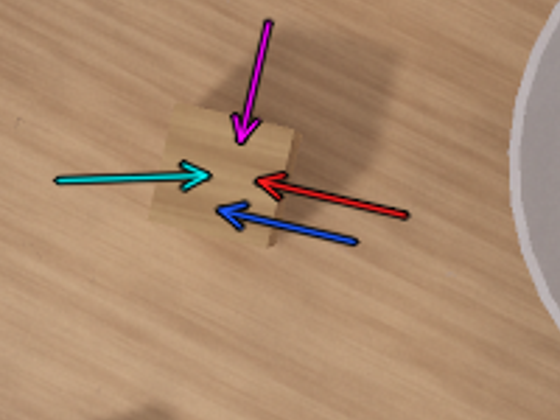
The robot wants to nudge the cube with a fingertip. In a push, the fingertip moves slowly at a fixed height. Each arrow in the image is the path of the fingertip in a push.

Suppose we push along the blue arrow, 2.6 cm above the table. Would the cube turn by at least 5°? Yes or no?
Yes
